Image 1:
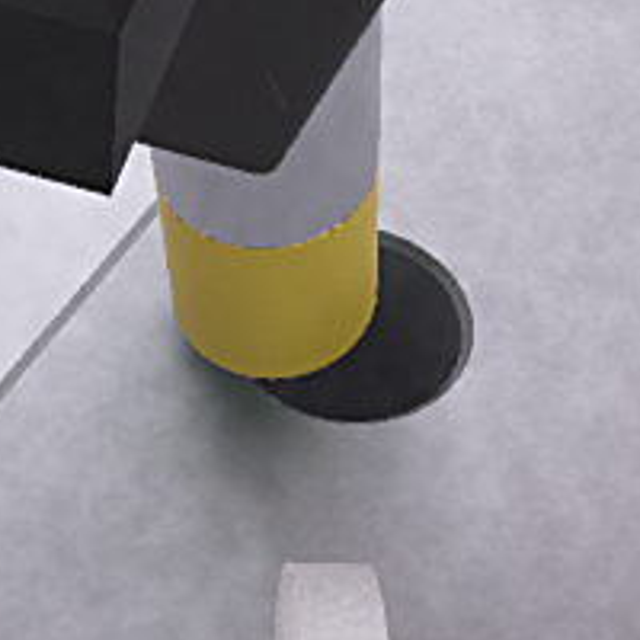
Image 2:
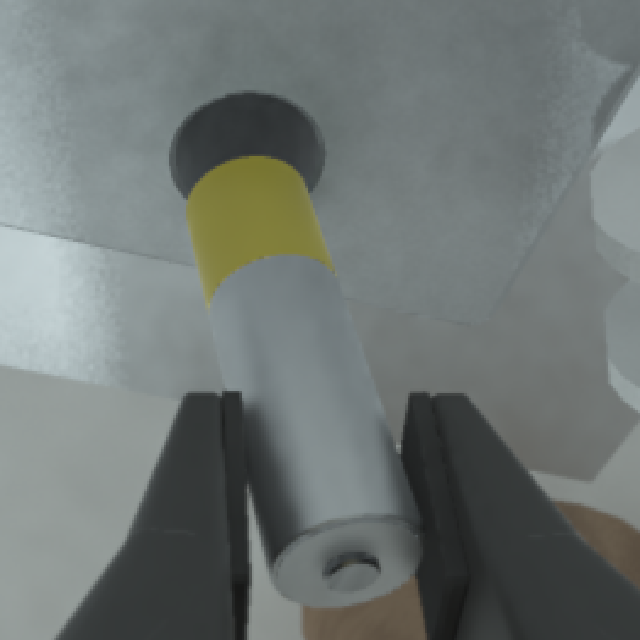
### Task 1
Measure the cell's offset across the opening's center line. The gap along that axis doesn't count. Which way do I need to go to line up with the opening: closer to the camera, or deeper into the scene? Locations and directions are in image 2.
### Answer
Closer to the camera.
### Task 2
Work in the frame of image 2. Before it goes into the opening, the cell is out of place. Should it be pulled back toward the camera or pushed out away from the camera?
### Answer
Pulled back
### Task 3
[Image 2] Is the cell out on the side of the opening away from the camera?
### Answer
Yes
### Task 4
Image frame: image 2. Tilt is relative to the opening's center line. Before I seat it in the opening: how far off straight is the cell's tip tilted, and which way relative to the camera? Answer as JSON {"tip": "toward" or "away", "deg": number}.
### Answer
{"tip": "toward", "deg": 4}
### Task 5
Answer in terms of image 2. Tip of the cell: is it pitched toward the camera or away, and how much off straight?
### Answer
Toward, 4°
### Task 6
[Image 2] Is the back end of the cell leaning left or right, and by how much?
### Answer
Right, 8°
